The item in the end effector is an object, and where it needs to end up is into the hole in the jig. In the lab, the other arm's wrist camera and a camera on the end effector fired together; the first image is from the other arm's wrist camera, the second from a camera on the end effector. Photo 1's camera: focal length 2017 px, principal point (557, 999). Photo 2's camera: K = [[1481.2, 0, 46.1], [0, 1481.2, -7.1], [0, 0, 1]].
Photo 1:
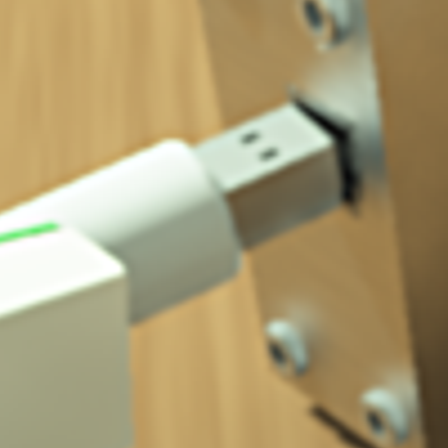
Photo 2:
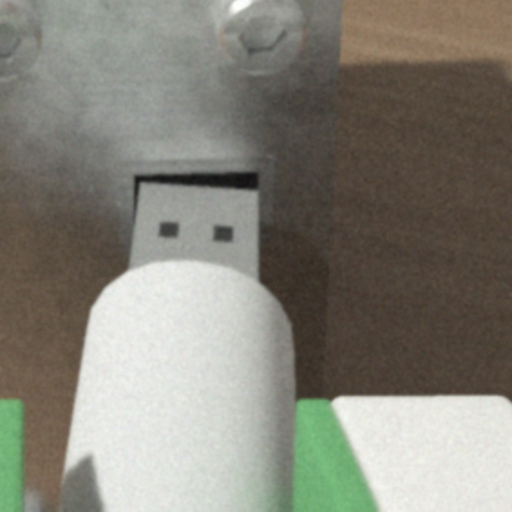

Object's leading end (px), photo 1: (321, 158)
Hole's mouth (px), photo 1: (327, 154)
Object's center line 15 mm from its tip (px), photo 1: (179, 222)
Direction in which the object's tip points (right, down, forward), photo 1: [0.83, -0.49, 0.24]
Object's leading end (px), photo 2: (196, 229)
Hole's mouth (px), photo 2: (195, 223)
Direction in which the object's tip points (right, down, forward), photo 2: [0.13, -0.42, 0.90]
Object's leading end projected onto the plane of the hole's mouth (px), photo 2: (195, 224)
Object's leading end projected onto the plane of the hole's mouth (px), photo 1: (327, 155)
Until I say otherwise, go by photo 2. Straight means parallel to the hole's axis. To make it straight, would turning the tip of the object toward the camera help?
No
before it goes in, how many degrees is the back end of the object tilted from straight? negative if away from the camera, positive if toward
-2°
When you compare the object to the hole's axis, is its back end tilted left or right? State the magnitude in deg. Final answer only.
9 deg left
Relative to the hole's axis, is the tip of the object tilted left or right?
Right
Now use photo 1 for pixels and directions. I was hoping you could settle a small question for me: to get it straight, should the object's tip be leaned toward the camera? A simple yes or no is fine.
No
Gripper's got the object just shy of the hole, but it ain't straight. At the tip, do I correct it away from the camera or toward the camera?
Away
